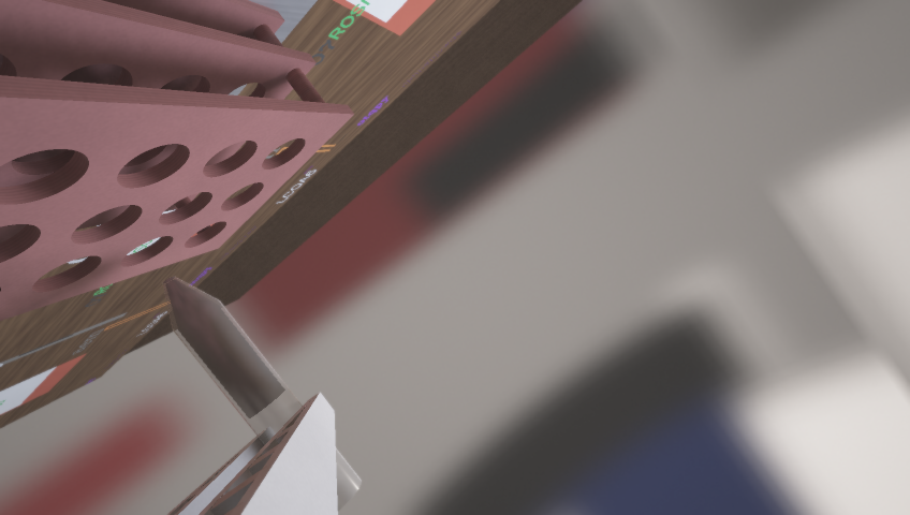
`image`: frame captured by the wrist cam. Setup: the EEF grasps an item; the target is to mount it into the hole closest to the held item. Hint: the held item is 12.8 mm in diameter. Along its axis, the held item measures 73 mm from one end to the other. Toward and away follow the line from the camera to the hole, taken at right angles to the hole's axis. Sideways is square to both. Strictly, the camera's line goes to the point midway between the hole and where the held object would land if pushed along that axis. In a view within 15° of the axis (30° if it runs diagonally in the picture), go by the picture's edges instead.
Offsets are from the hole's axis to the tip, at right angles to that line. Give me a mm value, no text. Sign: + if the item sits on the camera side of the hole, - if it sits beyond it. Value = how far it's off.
5.8
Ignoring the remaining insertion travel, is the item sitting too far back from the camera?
No.
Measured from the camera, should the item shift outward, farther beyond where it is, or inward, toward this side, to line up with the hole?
Outward
